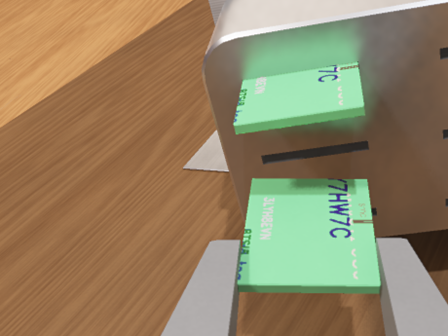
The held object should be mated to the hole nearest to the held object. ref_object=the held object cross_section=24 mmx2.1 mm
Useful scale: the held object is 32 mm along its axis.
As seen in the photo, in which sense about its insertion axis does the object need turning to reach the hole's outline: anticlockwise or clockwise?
anticlockwise
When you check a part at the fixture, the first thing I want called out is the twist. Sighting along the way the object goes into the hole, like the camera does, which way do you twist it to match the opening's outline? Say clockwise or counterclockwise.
counterclockwise
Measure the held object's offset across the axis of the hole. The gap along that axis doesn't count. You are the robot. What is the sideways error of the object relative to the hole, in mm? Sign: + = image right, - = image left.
-1 mm
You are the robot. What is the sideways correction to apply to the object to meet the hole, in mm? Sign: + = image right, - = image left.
+1 mm
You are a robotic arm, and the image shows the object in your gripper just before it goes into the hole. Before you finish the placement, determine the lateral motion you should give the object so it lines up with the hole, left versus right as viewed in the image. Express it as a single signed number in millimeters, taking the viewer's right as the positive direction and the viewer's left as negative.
+1 mm
